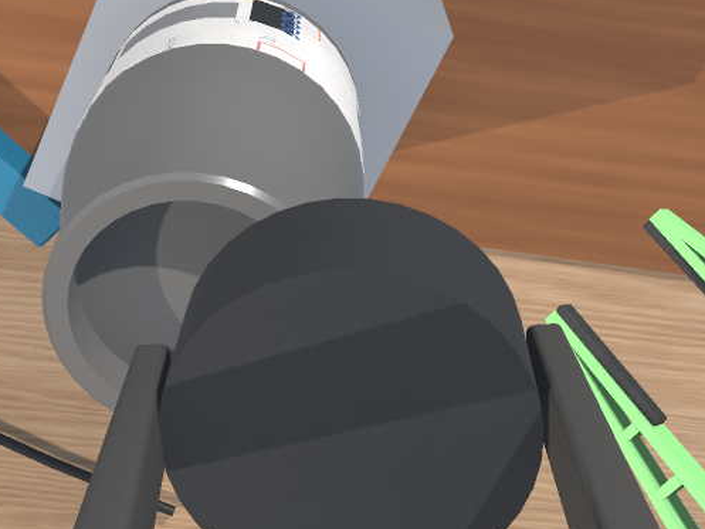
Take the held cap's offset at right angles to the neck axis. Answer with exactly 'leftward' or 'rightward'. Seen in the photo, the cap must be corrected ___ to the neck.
leftward

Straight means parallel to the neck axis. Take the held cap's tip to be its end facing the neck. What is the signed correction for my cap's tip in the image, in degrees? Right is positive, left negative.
-2°

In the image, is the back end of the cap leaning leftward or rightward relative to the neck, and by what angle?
Leftward, 2°

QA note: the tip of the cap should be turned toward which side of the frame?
Left
